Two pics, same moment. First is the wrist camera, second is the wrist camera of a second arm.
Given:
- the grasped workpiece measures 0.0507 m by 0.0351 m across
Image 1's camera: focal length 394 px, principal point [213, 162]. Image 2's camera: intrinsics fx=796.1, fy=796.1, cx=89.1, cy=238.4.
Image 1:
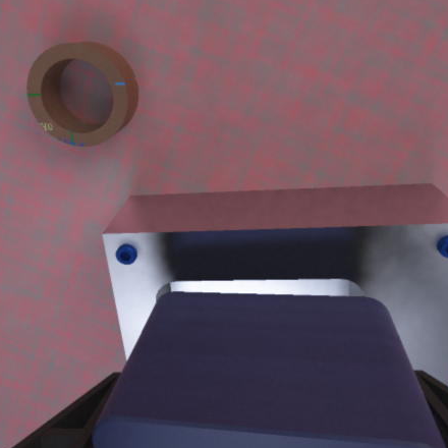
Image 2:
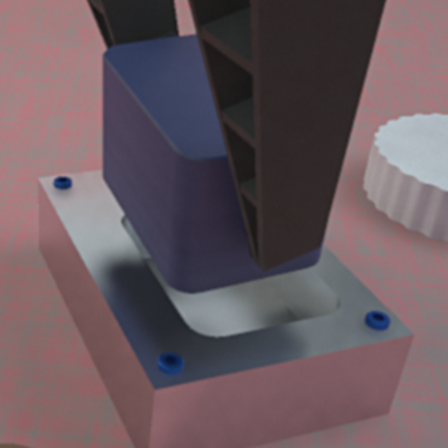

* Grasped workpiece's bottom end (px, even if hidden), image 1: [268, 360]
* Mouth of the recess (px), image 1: [259, 339]
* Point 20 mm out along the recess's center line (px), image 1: [261, 410]
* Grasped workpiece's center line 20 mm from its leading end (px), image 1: [265, 444]
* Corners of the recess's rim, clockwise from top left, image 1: [152, 282], [365, 278], [360, 394], [169, 391]
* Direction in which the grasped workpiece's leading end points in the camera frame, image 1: [0.16, -0.27, 0.95]
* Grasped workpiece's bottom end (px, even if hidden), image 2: [203, 213]
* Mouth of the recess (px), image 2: [222, 258]
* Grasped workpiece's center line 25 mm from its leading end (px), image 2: [213, 117]
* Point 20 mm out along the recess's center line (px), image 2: [233, 184]
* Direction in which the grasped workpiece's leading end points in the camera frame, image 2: [0.01, 0.79, 0.61]
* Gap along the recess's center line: 12.1 mm
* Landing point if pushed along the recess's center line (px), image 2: [198, 256]
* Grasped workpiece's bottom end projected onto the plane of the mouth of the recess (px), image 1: [266, 322]
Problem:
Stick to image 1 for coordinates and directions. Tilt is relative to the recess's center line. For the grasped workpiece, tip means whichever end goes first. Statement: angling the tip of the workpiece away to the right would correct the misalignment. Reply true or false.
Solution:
false
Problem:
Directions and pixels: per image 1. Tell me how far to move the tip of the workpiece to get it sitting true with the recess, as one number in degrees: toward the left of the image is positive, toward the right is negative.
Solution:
4°
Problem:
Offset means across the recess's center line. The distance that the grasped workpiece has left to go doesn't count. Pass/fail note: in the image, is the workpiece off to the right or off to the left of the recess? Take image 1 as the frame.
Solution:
Off to the right
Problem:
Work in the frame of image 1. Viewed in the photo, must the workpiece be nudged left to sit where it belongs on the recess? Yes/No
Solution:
Yes
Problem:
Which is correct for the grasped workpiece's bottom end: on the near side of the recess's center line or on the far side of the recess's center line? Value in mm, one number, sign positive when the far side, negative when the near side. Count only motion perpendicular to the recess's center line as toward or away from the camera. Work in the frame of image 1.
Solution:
-5.5
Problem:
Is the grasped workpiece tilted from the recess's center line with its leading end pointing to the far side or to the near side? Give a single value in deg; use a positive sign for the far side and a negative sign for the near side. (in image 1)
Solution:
3
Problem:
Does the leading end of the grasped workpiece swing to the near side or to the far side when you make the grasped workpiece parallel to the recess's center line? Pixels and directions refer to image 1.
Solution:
Near side
